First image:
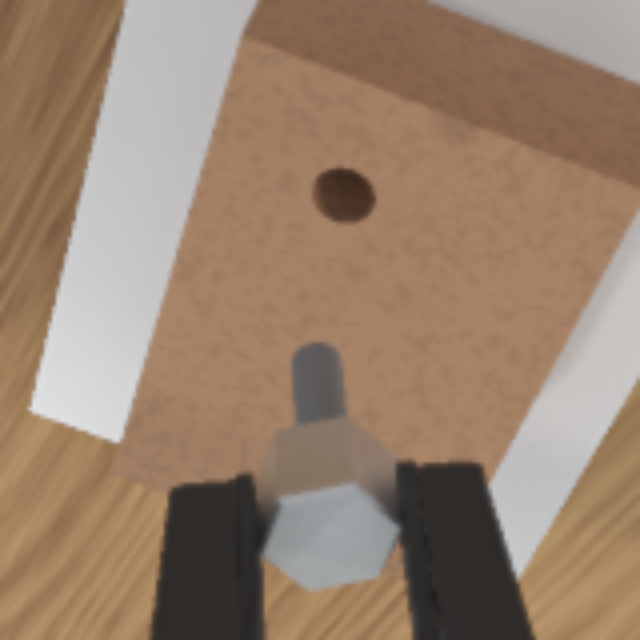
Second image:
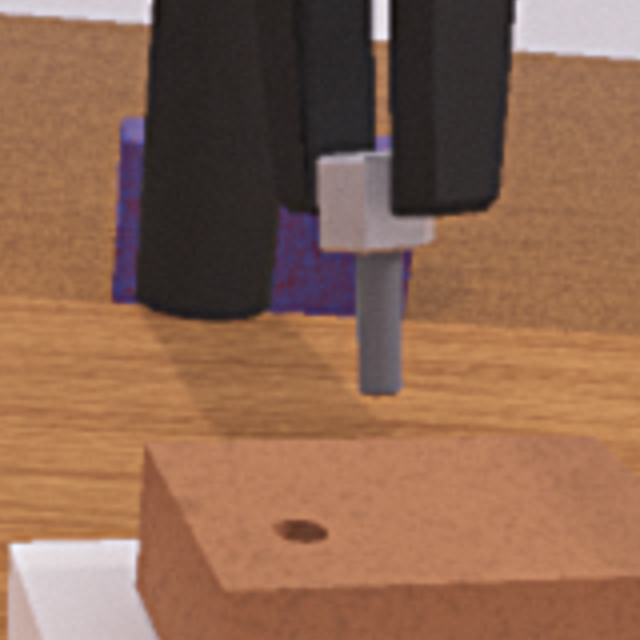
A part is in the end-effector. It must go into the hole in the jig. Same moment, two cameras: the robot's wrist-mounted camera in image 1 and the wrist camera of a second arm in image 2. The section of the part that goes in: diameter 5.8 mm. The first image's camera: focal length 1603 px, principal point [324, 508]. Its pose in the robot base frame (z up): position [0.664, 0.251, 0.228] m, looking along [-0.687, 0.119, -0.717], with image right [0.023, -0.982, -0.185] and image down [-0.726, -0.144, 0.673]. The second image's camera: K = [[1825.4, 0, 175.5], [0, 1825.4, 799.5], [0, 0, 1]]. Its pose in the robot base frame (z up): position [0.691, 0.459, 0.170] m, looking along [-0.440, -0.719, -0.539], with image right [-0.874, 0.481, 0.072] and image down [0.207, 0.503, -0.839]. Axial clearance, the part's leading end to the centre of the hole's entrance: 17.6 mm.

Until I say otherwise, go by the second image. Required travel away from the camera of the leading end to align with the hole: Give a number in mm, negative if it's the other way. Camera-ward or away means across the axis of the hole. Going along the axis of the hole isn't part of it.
-6.3

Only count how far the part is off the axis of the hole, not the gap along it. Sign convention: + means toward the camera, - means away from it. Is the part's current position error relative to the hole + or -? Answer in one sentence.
The error is -.

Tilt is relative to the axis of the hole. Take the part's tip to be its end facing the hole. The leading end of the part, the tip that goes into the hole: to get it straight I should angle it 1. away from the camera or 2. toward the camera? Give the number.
1

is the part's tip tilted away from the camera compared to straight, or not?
no

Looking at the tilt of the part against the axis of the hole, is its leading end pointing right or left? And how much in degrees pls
right, 9 degrees

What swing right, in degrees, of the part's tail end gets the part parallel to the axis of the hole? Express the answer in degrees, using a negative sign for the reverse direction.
9
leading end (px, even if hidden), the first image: [316, 360]
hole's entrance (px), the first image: [343, 196]
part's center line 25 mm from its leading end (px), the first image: [328, 511]
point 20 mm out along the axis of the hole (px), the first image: [310, 296]
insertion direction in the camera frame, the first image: [0.18, -0.67, 0.72]
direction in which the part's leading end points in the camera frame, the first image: [-0.05, -0.67, 0.74]
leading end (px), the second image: [380, 394]
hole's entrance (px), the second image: [300, 531]
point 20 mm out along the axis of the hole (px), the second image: [317, 385]
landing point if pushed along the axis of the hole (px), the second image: [363, 519]
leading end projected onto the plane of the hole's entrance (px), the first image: [343, 270]
